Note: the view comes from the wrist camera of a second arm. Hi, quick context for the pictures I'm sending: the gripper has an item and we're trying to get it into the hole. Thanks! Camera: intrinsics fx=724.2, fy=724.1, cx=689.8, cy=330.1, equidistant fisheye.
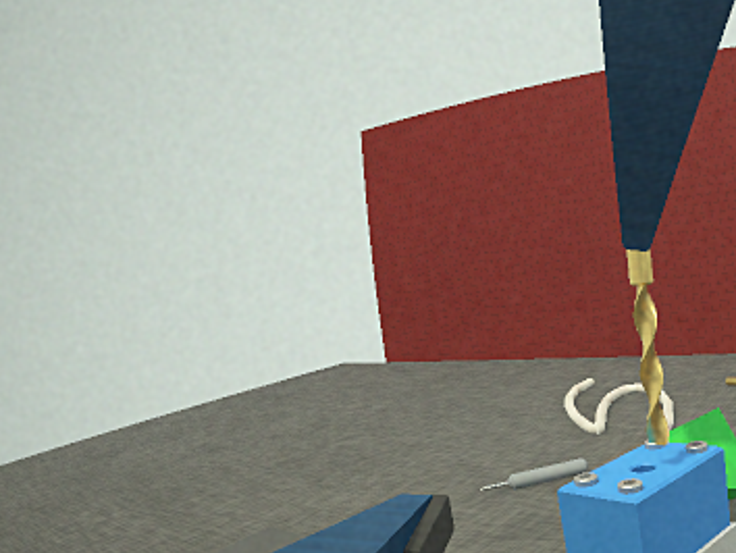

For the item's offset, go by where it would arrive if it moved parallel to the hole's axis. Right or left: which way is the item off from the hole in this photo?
It's off to the right.
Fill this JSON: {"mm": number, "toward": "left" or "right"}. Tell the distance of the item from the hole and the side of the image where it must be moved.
{"mm": 4.7, "toward": "left"}
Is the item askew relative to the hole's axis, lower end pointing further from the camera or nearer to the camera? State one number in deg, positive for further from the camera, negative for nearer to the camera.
0.0
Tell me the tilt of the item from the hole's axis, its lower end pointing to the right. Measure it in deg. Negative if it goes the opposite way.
0.0
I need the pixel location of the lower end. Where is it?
(658, 442)
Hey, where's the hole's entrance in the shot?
(643, 467)
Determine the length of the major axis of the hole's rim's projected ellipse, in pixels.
25 px
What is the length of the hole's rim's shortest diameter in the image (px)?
8 px
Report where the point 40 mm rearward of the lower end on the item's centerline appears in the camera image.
(642, 290)
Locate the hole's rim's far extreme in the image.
(643, 463)
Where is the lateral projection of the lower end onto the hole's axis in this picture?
(640, 443)
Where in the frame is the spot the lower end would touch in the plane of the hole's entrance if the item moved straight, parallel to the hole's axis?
(661, 467)
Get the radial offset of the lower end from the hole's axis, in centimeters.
0.48 cm
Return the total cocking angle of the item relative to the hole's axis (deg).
0.0 degrees
